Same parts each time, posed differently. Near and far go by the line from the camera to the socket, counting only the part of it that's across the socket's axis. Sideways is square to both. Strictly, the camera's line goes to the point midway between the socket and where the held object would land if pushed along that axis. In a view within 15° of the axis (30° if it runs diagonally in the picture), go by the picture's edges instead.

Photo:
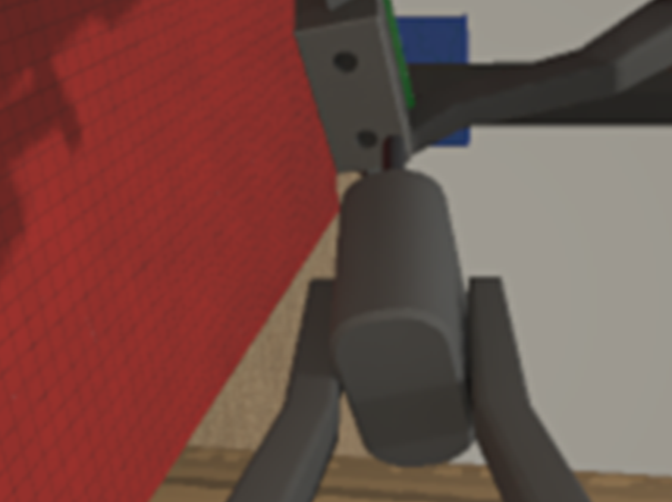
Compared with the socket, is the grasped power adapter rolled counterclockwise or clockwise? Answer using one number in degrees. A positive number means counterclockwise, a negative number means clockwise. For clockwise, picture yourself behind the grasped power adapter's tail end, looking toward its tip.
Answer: 0
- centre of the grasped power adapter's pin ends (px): (404, 185)
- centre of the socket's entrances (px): (356, 102)
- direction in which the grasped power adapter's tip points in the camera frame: [0.00, -0.68, 0.73]

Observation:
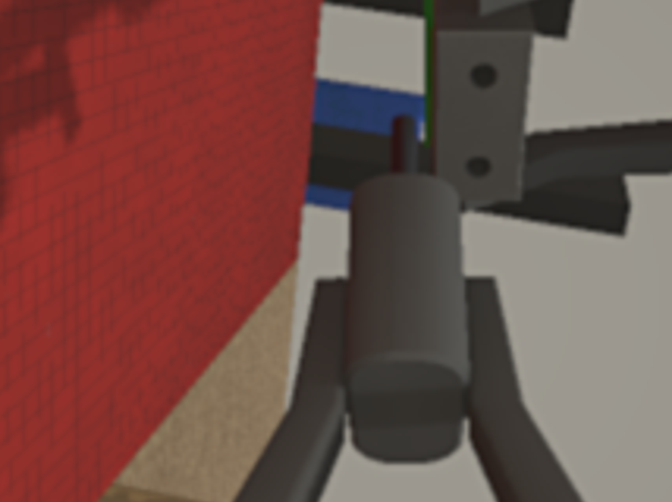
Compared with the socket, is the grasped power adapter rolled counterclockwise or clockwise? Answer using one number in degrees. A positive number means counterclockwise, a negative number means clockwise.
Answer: 0
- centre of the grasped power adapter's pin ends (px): (404, 159)
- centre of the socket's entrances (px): (480, 123)
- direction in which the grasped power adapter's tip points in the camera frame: [-0.01, -0.82, 0.57]

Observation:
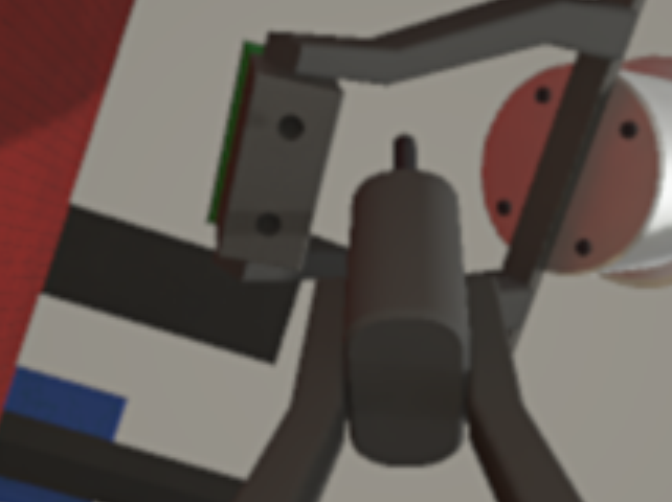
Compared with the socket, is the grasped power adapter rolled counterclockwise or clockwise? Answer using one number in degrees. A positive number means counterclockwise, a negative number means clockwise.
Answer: +18
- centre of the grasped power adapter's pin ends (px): (404, 185)
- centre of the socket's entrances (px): (279, 177)
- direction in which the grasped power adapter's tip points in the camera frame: [0.00, -0.68, 0.73]
